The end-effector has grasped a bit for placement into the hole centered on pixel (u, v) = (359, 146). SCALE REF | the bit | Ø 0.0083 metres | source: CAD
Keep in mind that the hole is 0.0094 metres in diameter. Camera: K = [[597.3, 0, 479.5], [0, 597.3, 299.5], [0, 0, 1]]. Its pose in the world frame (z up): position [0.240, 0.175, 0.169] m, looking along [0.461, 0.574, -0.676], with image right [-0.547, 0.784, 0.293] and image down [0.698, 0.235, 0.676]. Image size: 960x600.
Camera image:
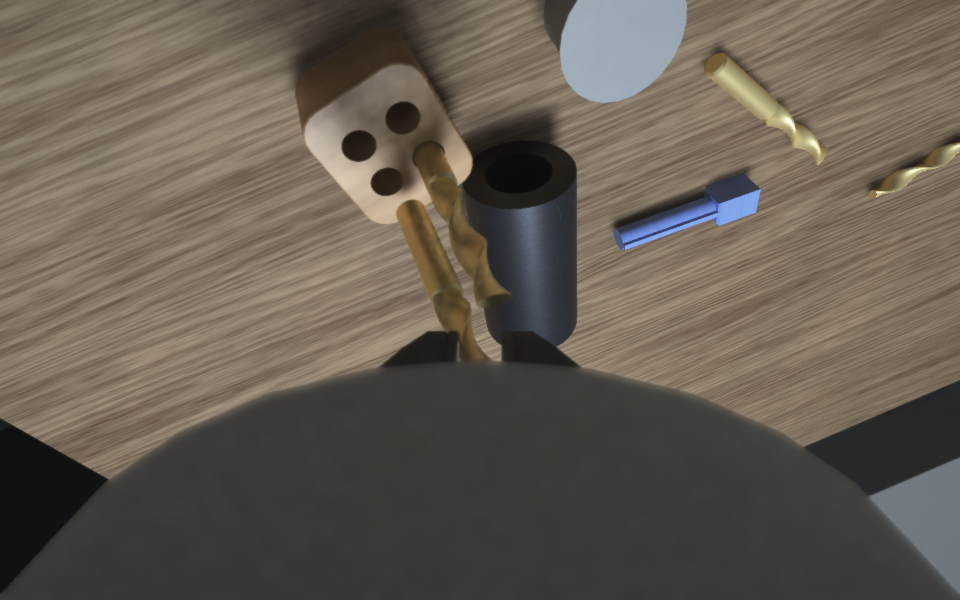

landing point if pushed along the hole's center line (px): (402, 190)
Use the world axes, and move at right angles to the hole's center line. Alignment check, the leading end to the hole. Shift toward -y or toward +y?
-y
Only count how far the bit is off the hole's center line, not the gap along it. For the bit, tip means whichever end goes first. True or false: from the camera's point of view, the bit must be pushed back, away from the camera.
False
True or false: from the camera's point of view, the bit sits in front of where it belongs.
False
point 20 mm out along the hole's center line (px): (371, 187)
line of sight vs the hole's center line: 30°
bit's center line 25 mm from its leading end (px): (435, 268)
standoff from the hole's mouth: 10.0 mm
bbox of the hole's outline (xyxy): [341, 130, 376, 161]
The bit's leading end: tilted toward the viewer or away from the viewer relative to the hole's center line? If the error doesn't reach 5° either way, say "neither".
neither
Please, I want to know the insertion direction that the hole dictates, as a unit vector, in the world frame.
[0.00, 0.00, -1.00]
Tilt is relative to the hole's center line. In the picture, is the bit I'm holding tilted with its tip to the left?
Yes
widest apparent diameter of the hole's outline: 35 px
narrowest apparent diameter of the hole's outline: 31 px
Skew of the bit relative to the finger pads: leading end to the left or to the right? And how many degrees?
19° left
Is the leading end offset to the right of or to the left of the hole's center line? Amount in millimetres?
7.4 mm right
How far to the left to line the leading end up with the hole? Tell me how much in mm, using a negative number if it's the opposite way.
7.4
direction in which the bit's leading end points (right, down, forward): [-0.33, -0.68, 0.65]
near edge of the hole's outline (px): (353, 131)
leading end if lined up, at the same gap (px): (365, 166)
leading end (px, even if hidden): (409, 210)
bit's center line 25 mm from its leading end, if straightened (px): (431, 267)
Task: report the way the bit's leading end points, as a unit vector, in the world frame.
[0.01, -0.04, -1.00]
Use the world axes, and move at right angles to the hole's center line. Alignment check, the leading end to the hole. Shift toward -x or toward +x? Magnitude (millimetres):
7.4 mm -x
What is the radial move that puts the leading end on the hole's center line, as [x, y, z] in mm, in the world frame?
[-7.4, -17.7, 0.0]
